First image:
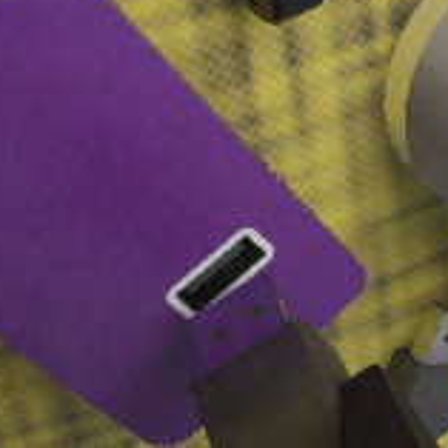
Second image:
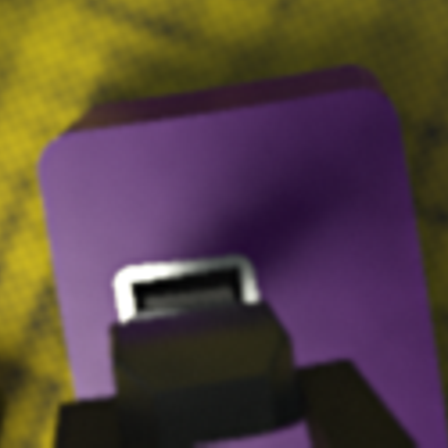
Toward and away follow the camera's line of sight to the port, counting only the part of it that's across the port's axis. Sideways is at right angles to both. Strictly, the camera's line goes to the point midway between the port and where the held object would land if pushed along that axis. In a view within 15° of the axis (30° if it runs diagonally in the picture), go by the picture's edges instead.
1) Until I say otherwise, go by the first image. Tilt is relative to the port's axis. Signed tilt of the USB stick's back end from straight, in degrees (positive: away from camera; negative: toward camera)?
+3°

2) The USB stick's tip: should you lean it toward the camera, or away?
away

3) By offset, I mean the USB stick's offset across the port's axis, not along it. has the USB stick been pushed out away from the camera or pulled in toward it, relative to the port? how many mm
pulled in toward the camera, 2 mm

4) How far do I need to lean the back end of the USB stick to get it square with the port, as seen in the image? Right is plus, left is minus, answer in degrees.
9°

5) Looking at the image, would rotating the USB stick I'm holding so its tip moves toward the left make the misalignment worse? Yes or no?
No
